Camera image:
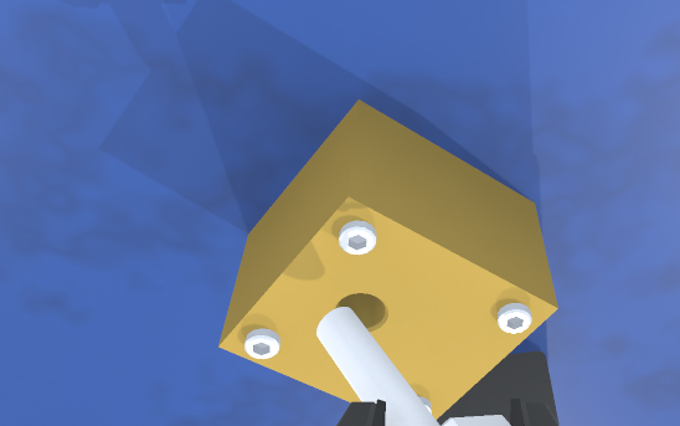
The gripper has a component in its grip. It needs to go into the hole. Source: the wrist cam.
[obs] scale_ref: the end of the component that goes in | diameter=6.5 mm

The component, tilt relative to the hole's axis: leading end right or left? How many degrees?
left, 32°

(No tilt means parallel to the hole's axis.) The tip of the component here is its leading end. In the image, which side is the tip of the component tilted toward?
Left

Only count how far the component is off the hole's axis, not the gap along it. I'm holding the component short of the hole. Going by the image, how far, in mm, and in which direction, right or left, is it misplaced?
4 mm, left

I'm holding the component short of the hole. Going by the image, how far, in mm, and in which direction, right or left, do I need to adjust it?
4 mm, right

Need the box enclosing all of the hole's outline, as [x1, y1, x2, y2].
[335, 295, 385, 331]

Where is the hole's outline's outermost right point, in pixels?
x=385, y=314

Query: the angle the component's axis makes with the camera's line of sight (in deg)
53°

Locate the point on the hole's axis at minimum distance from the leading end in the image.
x=357, y=348

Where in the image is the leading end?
x=335, y=324

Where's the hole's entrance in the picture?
x=360, y=313

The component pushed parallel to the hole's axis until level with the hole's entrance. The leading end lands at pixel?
x=339, y=289

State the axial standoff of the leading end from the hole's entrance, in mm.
7 mm

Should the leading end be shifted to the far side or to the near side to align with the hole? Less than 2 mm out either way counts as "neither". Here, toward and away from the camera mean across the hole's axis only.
far side

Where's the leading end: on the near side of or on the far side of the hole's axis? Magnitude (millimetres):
near side, 5 mm
